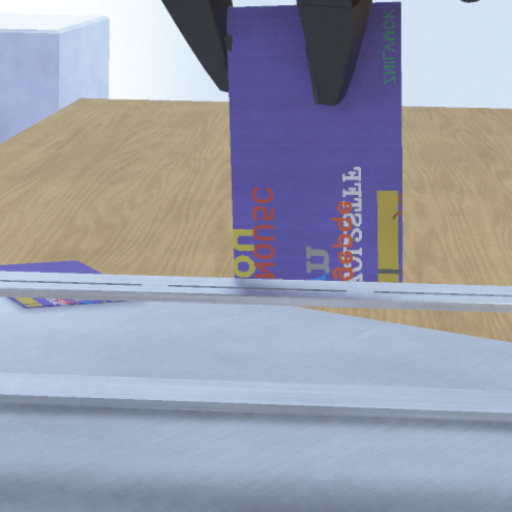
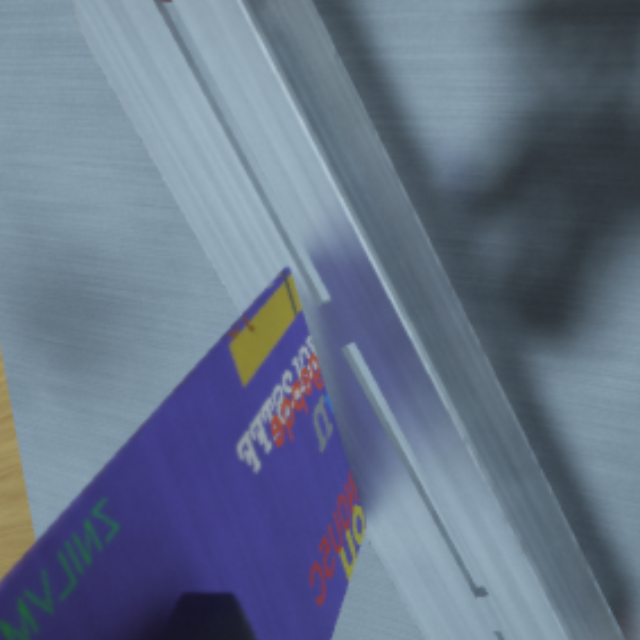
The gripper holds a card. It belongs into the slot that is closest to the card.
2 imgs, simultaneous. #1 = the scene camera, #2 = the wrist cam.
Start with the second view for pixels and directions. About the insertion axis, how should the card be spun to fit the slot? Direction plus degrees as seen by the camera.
CCW 14°

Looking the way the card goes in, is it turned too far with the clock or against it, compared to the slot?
With it

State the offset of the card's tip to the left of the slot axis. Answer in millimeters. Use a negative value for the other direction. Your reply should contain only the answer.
19.4

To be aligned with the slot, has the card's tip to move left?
No

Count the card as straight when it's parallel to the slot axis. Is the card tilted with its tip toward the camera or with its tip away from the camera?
It's tilted 2° with its tip toward the camera.

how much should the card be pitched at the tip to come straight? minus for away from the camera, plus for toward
-2°

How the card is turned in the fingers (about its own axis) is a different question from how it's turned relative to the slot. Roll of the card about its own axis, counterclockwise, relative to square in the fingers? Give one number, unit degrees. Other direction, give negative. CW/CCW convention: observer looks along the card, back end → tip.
19

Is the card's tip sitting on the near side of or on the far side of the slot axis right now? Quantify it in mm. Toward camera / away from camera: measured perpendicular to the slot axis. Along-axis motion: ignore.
Near side, 6.8 mm

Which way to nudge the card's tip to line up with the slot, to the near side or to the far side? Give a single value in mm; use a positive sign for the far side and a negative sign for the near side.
6.8

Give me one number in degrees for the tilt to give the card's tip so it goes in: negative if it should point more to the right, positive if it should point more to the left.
-3°

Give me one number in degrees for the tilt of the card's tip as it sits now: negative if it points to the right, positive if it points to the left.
+3°
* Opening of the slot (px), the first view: [257, 288]
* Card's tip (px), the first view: [317, 280]
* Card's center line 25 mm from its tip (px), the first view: [315, 202]
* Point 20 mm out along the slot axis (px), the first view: [259, 225]
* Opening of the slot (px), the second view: [417, 476]
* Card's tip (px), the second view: [329, 406]
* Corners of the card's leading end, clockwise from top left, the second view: [287, 274], [292, 273], [365, 519], [360, 519]
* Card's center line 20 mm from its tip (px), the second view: [298, 469]
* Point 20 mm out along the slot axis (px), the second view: [395, 544]
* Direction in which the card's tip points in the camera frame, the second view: [0.39, -0.48, 0.78]
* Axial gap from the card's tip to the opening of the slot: 1.6 mm
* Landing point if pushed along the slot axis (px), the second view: [331, 402]
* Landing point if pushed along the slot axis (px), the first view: [317, 285]

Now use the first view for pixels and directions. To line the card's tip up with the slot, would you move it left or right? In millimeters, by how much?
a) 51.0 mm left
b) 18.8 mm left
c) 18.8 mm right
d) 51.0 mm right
b

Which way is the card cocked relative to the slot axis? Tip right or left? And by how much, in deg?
Right, 3°

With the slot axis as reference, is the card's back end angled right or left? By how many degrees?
Left, 3°

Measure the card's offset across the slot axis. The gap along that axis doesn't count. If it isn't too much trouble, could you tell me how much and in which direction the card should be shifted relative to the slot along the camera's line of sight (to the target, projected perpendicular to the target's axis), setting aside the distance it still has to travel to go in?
8.5 mm toward the camera

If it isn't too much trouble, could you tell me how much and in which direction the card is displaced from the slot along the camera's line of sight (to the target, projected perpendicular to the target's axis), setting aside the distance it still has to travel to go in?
8.5 mm away from the camera

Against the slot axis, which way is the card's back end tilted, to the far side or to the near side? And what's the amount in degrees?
Near side, 1°
